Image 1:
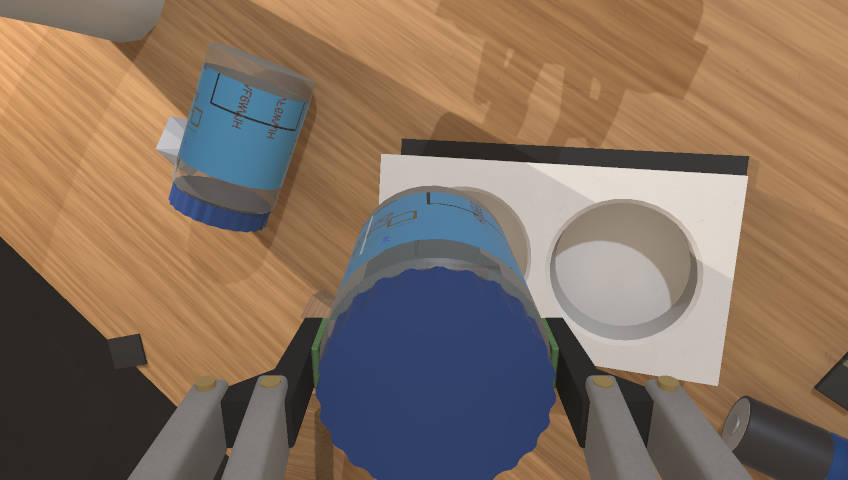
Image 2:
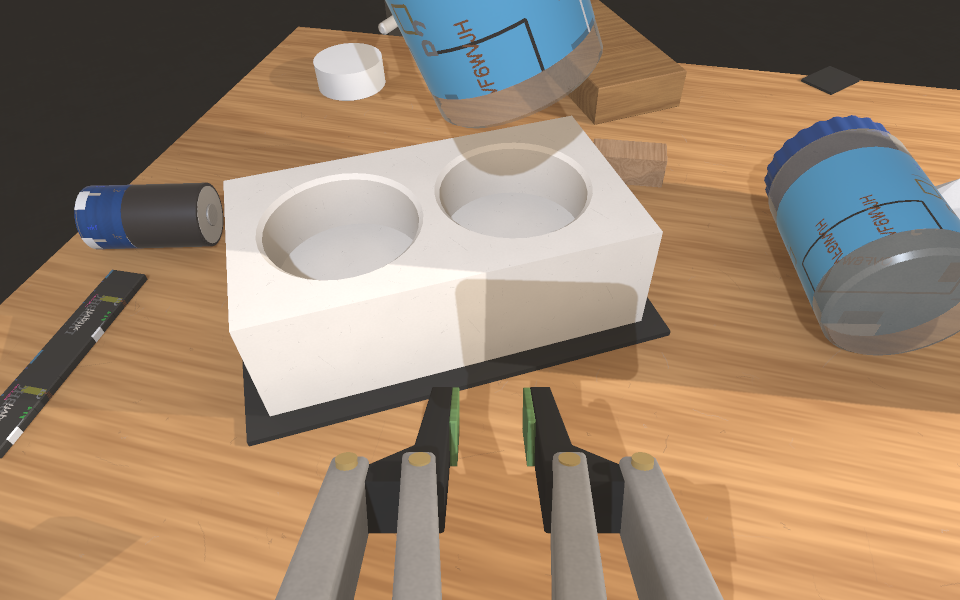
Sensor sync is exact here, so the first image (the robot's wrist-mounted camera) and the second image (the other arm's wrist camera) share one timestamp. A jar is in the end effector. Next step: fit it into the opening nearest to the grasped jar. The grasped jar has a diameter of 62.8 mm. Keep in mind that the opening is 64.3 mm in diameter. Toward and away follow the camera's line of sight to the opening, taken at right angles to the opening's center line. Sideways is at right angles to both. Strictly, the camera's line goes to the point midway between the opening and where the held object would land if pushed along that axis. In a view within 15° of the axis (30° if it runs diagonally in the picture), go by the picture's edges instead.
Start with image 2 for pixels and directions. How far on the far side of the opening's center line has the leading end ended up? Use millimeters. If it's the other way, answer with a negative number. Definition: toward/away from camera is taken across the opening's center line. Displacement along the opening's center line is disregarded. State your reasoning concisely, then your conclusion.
Image 2: leading end at [520, 81], opening at [513, 186]
Image 1: leading end at [431, 259], opening at [462, 255]
Let g be the gap along the axis, d the offset away from image 2's camera, and s the offset to the right in image 2
s ≈ 2.1 mm
In image 2 it looks 38.0 mm out along the axis: 0.81 g + 0.59 d = 38.0
In image 1 it looks -5.0 mm across the axis (down is positive): 0.57 d - 0.82 s = -5.0
Solving: g = 51.1 mm, d = -5.8 mm
Answer: -5.8
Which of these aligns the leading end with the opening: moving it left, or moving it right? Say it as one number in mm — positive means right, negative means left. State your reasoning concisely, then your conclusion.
Leading end at [520, 81], opening at [513, 186]
Gap along the axis ≈ 51.4 mm
Pushed straight in, it lands at [517, 194]
Its miss has a component of 4.9 px right
Scale that way ≈ 2.33 px/mm
Offset = 4.9 / 2.33 = 2.1 mm
Answer: -2.1
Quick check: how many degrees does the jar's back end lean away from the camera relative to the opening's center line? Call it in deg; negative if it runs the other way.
3
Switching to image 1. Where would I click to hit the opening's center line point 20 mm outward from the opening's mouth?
[451, 261]
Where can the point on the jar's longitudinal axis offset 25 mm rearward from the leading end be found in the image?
[432, 282]
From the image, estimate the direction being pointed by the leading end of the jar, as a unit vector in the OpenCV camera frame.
[0.00, -0.32, 0.95]
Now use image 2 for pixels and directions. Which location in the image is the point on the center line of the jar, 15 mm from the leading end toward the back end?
[505, 43]
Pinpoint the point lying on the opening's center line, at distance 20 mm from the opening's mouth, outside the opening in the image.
[513, 146]
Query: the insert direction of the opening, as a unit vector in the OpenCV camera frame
[0.02, 0.69, 0.73]
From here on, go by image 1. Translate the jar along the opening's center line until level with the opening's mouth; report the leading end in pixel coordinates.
[463, 243]
